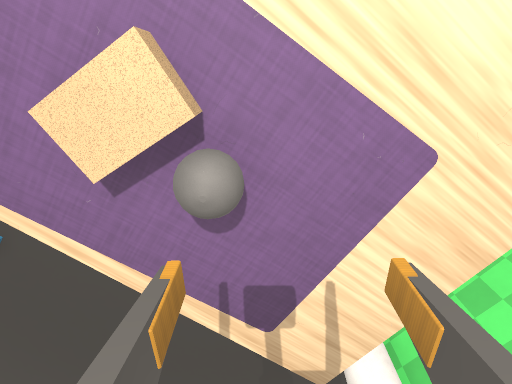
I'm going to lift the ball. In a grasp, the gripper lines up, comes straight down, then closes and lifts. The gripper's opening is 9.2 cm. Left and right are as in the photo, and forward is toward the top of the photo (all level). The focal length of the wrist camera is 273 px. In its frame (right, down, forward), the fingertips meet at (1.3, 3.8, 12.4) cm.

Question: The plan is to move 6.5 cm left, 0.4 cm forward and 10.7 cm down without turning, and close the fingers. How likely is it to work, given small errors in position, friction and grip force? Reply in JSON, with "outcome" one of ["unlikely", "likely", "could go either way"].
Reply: {"outcome": "likely"}

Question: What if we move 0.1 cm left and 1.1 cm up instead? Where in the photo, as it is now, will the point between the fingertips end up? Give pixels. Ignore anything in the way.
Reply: (285, 293)

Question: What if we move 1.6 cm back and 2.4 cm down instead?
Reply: (279, 269)

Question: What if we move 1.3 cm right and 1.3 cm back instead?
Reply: (311, 298)

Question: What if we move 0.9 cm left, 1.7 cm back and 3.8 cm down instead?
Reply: (263, 255)

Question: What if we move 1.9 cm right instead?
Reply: (325, 276)

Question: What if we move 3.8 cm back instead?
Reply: (281, 335)

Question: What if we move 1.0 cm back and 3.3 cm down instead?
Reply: (279, 250)

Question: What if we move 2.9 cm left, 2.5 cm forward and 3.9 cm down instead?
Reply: (227, 191)
